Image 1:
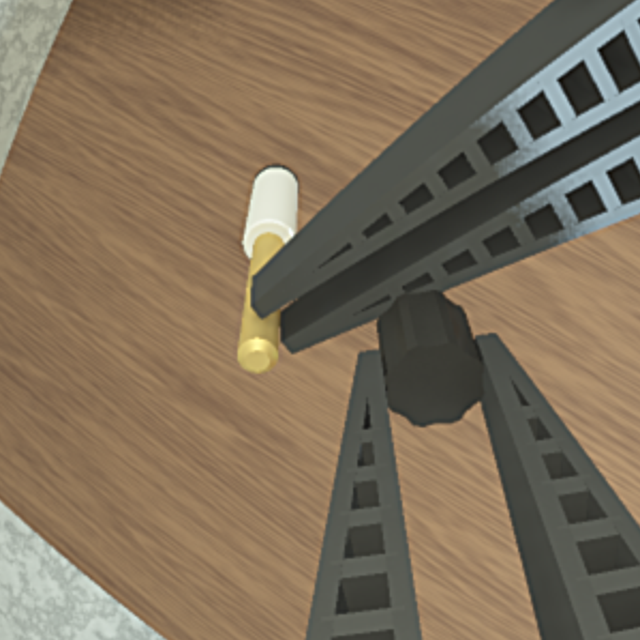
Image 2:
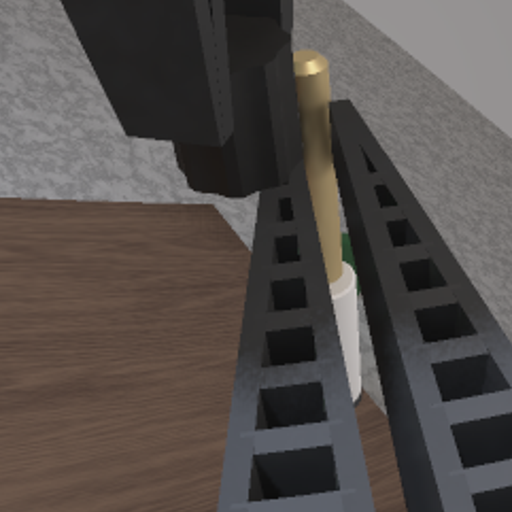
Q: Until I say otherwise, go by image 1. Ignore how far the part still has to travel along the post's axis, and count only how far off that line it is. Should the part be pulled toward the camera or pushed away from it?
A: pushed
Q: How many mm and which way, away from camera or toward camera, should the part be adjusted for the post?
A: 4.9 mm away from the camera.
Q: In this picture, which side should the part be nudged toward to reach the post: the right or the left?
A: It should be nudged toward the left.
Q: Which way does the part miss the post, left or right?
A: right
